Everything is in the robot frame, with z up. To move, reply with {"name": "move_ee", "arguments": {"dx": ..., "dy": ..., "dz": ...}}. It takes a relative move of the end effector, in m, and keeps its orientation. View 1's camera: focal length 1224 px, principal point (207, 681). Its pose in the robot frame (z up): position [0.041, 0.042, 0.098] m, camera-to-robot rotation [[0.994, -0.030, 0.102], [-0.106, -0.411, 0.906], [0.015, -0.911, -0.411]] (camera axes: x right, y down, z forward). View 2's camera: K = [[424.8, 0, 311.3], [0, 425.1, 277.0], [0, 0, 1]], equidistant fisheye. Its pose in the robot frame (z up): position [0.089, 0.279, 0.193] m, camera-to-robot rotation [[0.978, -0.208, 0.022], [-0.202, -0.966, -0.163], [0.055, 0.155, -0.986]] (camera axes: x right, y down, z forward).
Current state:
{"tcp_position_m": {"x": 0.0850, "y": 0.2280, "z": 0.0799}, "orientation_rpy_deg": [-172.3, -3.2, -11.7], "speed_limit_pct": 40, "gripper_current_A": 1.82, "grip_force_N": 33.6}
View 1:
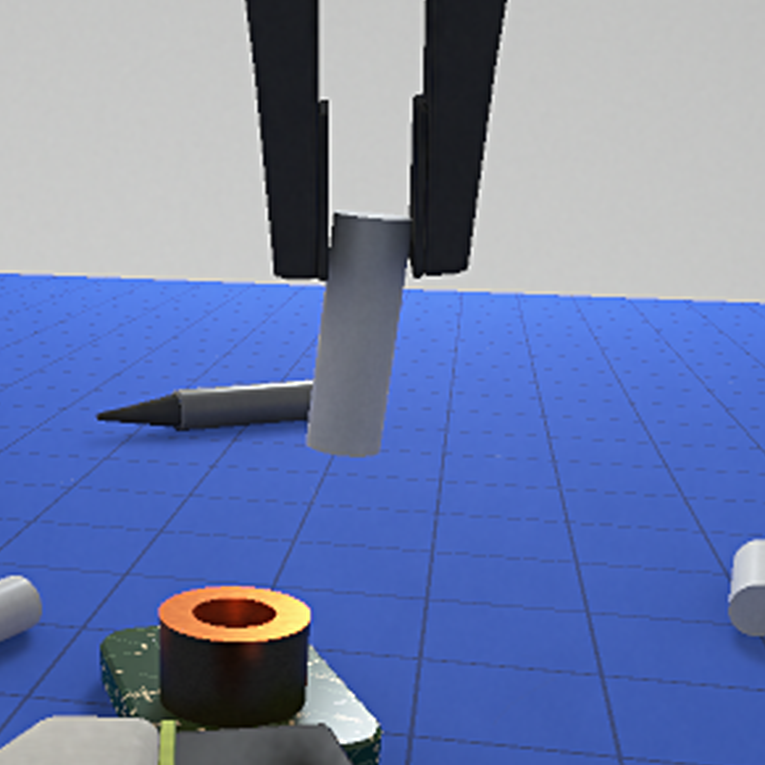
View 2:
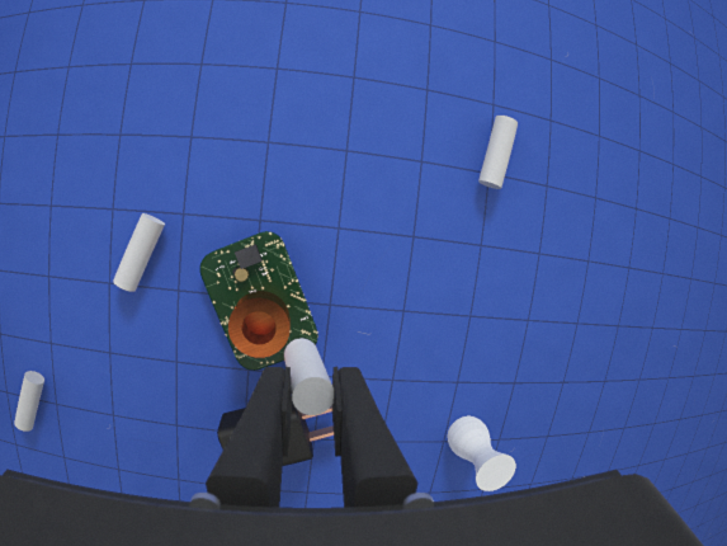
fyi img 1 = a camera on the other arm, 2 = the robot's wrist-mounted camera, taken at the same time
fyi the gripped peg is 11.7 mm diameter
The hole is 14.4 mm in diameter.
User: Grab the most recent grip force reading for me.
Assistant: 33.6 N
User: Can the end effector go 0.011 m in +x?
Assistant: {"name": "move_ee", "arguments": {"dx": 0.0110, "dy": 0.0000, "dz": 0.0000}}
